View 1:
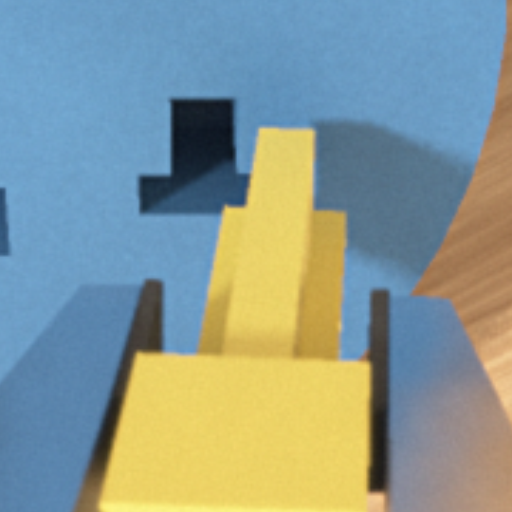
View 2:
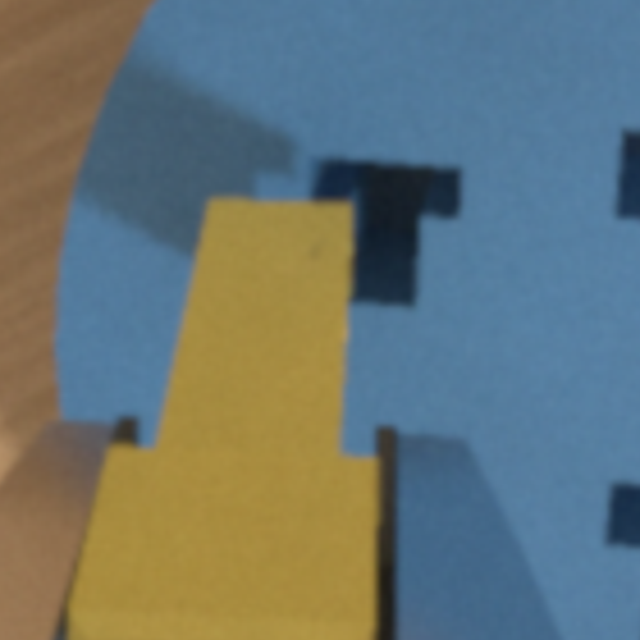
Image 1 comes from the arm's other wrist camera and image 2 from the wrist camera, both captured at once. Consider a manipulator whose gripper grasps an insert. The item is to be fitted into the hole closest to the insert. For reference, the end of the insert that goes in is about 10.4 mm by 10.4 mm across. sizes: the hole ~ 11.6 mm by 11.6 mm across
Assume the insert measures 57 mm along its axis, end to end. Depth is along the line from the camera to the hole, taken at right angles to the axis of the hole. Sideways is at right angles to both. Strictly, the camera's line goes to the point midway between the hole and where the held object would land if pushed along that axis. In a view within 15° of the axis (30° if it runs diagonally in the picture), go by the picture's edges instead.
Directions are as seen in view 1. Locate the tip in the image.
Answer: [285, 185]

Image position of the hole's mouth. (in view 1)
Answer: [204, 157]

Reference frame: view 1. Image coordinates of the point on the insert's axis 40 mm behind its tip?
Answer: [252, 454]

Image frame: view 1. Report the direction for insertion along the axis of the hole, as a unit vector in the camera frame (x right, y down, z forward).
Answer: [-0.10, -0.51, 0.85]

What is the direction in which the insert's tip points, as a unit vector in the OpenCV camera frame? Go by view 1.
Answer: [0.01, -0.46, 0.89]

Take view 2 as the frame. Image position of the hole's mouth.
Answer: [382, 234]

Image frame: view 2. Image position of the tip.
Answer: [279, 266]

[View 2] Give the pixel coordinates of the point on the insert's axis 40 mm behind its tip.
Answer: [241, 564]

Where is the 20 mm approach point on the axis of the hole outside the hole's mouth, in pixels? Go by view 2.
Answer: [347, 335]

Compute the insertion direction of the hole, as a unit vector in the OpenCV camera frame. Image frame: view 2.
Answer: [0.12, -0.39, 0.91]

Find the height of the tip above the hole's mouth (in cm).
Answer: 0.65 cm

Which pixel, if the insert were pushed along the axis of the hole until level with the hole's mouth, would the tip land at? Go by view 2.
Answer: [293, 236]

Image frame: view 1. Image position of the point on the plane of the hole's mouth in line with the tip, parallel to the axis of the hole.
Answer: [281, 148]

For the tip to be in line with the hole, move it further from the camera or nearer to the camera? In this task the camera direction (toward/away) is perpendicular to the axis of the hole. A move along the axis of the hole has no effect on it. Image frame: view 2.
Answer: nearer

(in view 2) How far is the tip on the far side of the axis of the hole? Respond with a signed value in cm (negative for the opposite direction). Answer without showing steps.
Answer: 0.29

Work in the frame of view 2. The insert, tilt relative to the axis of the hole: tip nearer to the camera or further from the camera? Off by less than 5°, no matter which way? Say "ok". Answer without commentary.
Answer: ok

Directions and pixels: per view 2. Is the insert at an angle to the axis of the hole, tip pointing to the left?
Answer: yes

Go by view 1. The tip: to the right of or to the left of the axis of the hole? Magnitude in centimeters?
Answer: right, 0.68 cm

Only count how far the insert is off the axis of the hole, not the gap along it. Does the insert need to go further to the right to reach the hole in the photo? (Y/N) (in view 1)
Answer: N
